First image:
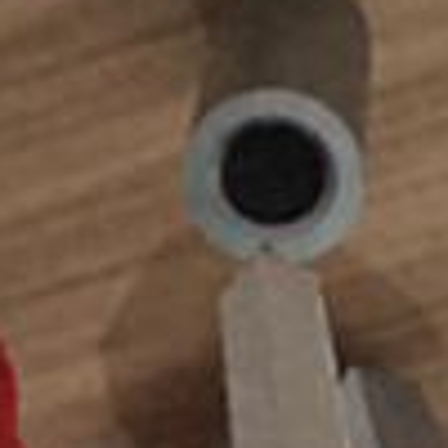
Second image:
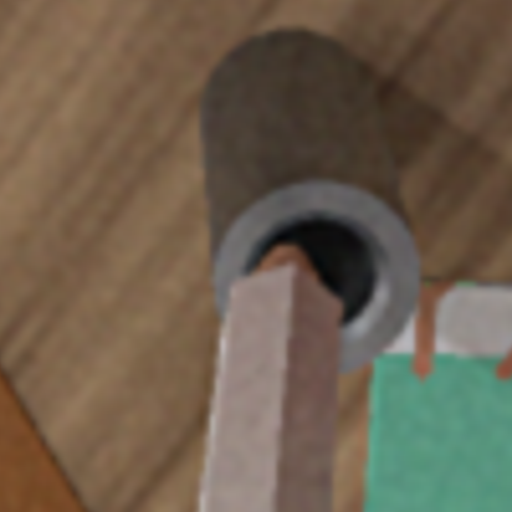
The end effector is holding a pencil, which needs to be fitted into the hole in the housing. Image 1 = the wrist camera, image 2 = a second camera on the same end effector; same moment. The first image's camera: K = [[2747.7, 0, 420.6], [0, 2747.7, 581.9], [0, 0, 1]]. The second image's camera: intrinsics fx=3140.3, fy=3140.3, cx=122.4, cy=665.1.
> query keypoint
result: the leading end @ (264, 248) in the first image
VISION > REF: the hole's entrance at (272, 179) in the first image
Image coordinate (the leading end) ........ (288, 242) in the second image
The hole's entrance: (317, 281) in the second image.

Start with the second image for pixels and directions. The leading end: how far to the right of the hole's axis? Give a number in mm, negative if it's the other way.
-1.7
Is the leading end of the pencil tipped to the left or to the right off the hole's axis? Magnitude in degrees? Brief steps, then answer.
Leading end at (288, 242)
30 mm back along its center line: (273, 412)
If it were straight, that would be at (311, 392)
The difference has a component of 41.1 px to the left
At about 14.93 px/mm, that's 41.1 / 14.93 = 2.8 mm
Its tail end leans asin(2.8 / 30) = 5° that way, so its leading end points to the right
Final answer: 5° right
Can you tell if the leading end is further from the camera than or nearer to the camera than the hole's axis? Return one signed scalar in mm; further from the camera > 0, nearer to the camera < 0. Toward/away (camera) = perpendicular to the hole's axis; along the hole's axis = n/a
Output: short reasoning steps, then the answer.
The second image: leading end at (288, 242), hole at (317, 281)
The first image: leading end at (264, 248), hole at (272, 179)
Let g be the gap along the axis, d the offset away from the second image's camera, and s the offset to the right in the second image
s ≈ -1.7 mm
In the second image it looks -3.2 mm out along the axis: 0.35 g + 0.94 d + 0.01 s = -3.2
In the first image it looks 6.0 mm out along the axis: 0.31 g - 0.91 d - 0.26 s = 6.0
Solving: g = 3.8 mm, d = -4.8 mm
Final answer: -4.8
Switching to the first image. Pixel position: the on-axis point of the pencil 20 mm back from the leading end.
(276, 332)
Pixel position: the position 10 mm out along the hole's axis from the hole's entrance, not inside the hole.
(266, 215)
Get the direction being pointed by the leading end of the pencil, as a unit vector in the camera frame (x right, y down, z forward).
[-0.10, -0.45, 0.89]
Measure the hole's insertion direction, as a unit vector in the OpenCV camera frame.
[0.00, -0.44, 0.90]
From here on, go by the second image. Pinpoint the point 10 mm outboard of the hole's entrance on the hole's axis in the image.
(324, 327)
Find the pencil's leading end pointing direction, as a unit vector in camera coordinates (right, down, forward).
[0.08, -0.50, 0.86]
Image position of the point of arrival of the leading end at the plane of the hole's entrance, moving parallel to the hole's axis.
(286, 226)
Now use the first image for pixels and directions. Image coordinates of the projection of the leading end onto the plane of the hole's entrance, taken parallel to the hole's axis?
(266, 234)
